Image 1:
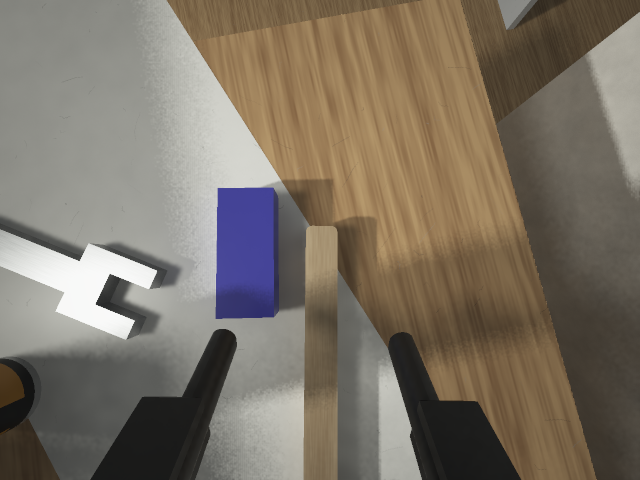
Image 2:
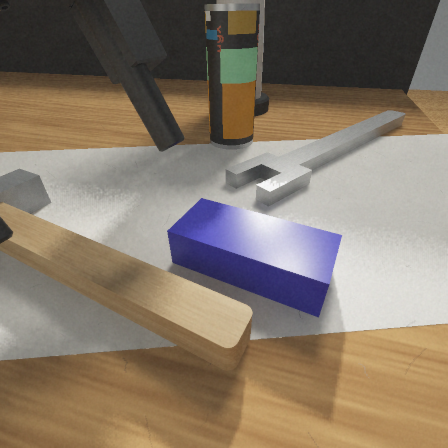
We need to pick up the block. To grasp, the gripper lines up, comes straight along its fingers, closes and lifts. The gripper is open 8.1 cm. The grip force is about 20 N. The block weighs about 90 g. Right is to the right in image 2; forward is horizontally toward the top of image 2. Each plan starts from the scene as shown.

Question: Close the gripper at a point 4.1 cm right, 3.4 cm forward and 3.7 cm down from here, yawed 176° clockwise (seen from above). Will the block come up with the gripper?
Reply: No.

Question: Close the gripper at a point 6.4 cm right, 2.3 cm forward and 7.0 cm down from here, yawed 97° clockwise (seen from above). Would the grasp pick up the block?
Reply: No

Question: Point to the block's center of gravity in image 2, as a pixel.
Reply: (252, 249)

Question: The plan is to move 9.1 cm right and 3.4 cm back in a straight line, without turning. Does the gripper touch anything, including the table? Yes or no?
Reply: No
